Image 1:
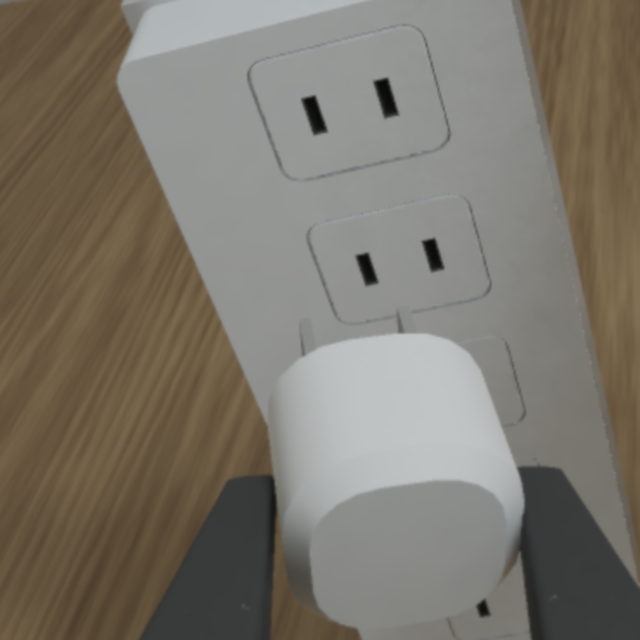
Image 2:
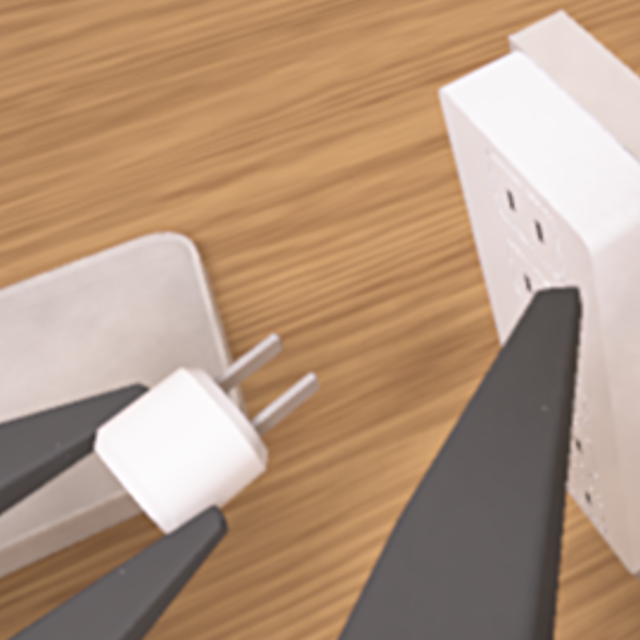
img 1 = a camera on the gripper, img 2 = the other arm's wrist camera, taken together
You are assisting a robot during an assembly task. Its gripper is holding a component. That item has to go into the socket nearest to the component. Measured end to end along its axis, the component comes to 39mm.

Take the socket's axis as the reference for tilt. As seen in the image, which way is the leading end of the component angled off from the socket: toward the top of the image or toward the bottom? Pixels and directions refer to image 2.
top
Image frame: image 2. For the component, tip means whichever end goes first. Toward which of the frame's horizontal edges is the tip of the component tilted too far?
Toward the top edge
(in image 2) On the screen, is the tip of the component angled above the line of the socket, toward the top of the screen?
Yes
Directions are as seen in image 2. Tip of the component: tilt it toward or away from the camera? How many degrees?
Toward, 4°
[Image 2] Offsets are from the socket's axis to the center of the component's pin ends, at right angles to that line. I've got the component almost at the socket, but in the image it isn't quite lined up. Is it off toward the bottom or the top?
bottom
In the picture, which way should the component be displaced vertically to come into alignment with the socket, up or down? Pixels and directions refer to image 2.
Up
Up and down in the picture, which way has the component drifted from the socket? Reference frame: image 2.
Down
